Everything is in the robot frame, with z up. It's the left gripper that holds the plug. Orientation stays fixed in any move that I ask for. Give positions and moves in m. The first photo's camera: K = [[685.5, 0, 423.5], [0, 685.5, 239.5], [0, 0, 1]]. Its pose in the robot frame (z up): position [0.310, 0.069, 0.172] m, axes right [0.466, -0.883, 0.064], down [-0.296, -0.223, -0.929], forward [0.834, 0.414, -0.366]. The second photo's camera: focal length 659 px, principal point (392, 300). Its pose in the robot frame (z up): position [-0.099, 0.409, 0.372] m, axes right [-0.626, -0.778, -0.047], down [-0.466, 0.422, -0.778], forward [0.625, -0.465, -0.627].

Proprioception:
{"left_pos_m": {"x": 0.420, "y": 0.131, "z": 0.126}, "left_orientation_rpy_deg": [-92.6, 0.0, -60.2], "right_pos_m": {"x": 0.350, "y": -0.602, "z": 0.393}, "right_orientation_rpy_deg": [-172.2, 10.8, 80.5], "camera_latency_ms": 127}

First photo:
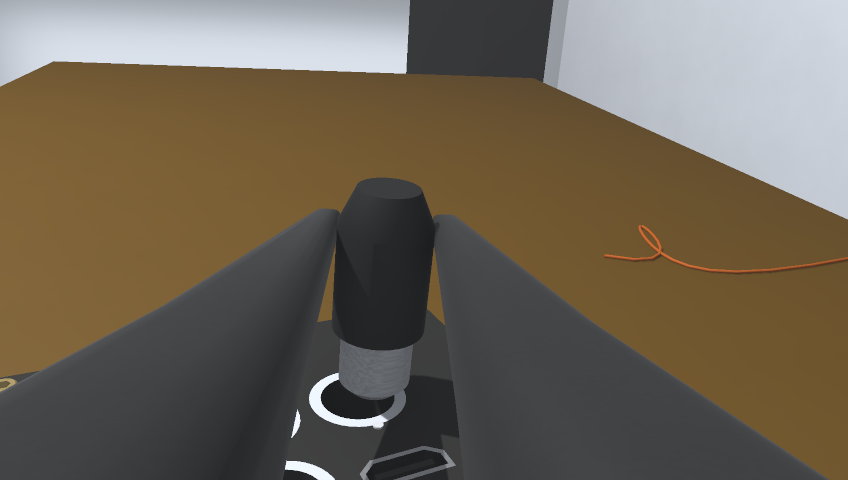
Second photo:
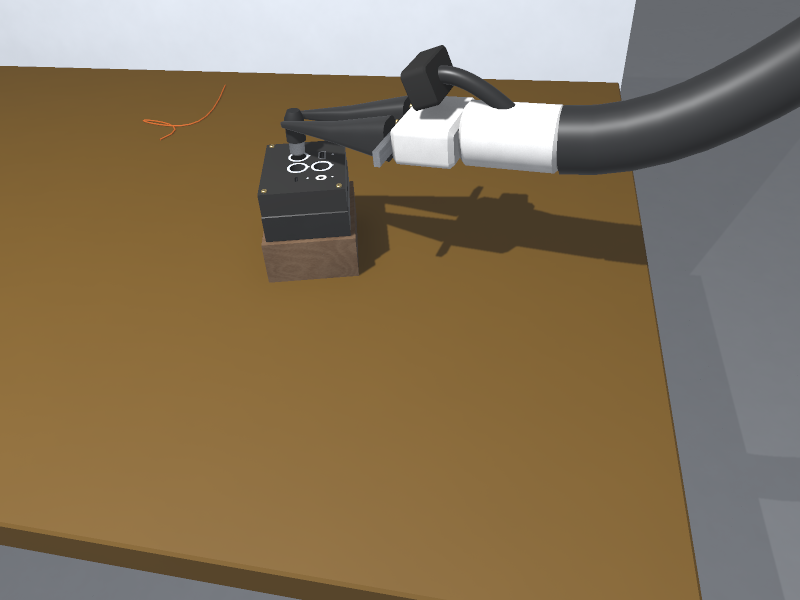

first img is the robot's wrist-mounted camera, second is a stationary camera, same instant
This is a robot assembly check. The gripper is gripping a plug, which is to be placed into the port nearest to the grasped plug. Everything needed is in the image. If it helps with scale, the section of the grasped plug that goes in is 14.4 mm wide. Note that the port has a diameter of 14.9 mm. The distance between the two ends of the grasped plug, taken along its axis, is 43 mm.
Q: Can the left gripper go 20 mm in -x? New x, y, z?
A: {"x": 0.400, "y": 0.131, "z": 0.126}
